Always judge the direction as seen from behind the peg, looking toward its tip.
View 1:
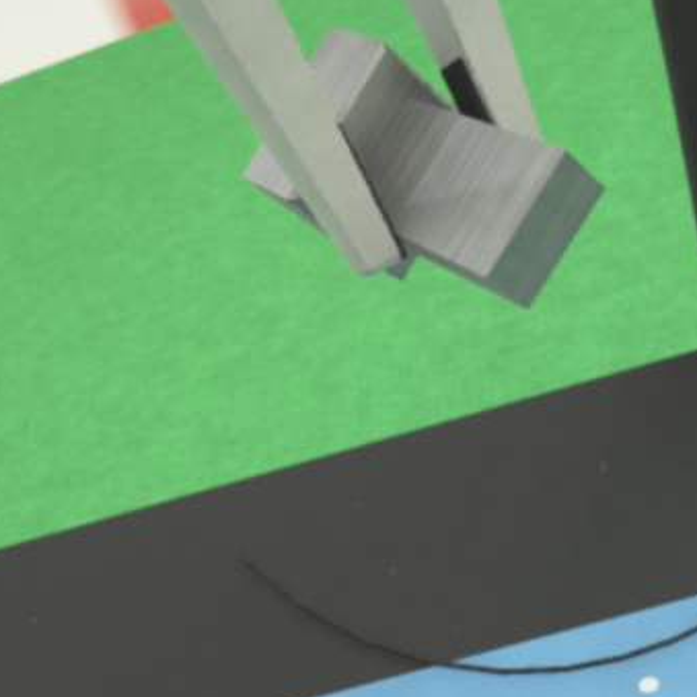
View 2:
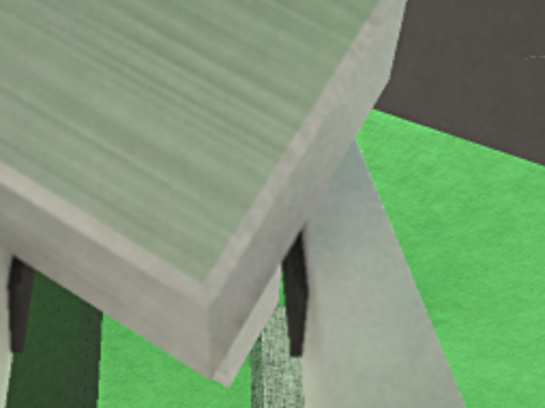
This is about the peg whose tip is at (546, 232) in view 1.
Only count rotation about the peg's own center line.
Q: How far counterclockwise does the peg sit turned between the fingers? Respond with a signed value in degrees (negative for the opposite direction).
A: -32
